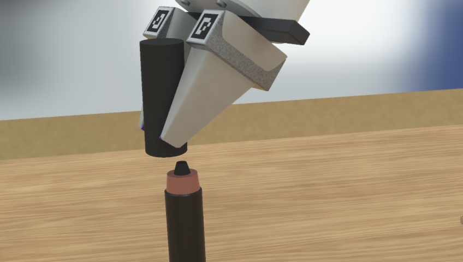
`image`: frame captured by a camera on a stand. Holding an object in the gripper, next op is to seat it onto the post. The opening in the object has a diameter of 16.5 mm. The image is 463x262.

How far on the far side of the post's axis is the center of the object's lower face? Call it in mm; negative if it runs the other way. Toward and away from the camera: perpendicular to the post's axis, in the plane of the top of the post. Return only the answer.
2.0
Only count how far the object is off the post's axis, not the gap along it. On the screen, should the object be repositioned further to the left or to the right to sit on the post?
It should be repositioned further to the right.
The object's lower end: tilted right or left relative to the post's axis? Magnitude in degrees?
Left, 1.3 deg
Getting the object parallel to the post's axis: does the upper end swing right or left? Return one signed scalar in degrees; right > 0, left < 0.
-1.3
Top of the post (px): (181, 162)
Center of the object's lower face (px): (166, 150)
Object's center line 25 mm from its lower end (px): (164, 98)
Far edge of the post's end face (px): (181, 160)
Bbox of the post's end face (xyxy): [176, 160, 186, 163]
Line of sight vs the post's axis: 73.0 deg
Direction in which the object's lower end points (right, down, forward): [0.01, 0.96, 0.30]
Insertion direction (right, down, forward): [0.04, 0.97, 0.25]
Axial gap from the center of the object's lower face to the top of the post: 5.4 mm
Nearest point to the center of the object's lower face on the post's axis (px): (180, 151)
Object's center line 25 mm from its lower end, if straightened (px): (162, 97)
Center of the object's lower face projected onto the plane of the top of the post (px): (167, 162)
